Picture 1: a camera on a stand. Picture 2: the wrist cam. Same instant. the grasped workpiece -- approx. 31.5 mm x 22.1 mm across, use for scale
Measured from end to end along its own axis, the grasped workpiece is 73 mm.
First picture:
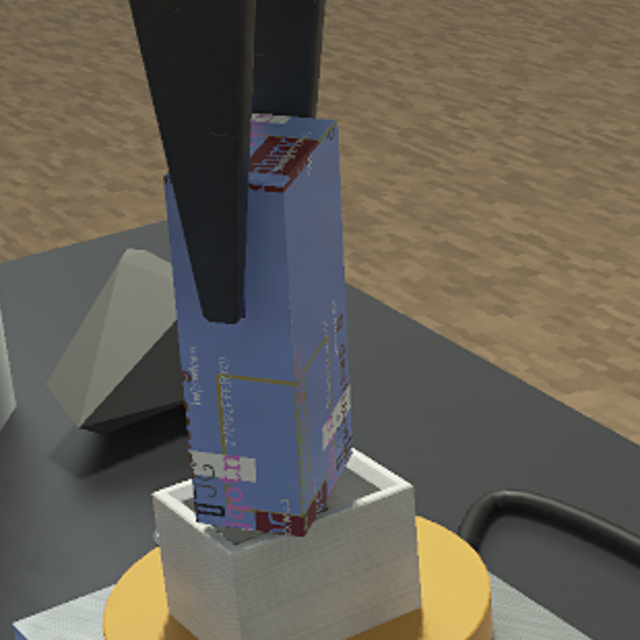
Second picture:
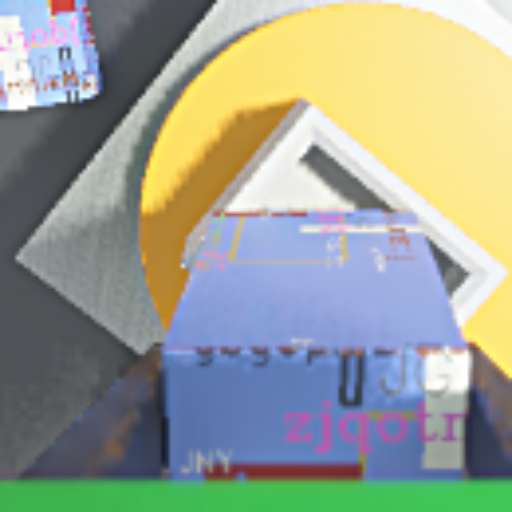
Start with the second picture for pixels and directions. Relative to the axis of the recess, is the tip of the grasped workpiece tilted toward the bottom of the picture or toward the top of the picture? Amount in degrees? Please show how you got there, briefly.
Tip at (315, 278)
50 mm back along its center line: (315, 379)
If it were straight, that would be at (339, 355)
The difference has a component of 23.7 px toward the bottom of the picture
At about 7.9 px/mm, that's 23.7 / 7.9 = 3.0 mm
Its rear end leans asin(3.0 / 50) = 3° that way, so its tip points toward the top of the picture
=> 3° up
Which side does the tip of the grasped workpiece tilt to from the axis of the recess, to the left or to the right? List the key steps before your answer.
Tip at (315, 278)
50 mm back along its center line: (315, 379)
If it were straight, that would be at (339, 355)
The difference has a component of 23.8 px to the left
At about 8.15 px/mm, that's 23.8 / 8.15 = 2.9 mm
Its rear end leans asin(2.9 / 50) = 3° that way, so its tip points to the right
=> right
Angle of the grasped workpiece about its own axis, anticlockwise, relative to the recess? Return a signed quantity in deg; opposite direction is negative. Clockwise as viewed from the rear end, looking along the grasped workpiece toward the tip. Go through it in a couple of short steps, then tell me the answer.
Across its tip, its midline runs from (219, 278) to (410, 278)
Matched to the recess, that would run from (240, 218) to (387, 337)
So it's rolled about 40° anticlockwise
=> 40
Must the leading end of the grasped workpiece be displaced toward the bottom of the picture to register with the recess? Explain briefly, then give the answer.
Tip at (315, 278), recess at (346, 268)
Gap along the axis ≈ 2.7 mm
Pushed straight in, it lands at (314, 275)
Its miss has a component of 6.3 px toward the bottom of the picture
Scale that way ≈ 6.06 px/mm
Offset = 6.3 / 6.06 = 1.0 mm
=> no
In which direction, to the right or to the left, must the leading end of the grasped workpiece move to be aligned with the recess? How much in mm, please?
5.2 mm right
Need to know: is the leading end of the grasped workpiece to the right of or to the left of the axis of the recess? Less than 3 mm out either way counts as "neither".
left
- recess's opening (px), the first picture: (281, 488)
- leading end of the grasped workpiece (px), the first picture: (276, 489)
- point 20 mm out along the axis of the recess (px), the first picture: (272, 399)
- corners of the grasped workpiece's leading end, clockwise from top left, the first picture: (252, 444), (349, 456), (303, 537), (199, 523)
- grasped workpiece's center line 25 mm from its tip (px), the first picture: (269, 379)
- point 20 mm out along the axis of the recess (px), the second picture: (357, 293)
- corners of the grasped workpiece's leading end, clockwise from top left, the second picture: (218, 213), (411, 213), (408, 341), (221, 341)
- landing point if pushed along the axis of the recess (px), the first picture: (278, 501)
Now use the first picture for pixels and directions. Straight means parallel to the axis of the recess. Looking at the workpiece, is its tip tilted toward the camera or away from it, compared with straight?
away
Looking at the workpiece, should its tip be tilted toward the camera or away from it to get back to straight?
toward
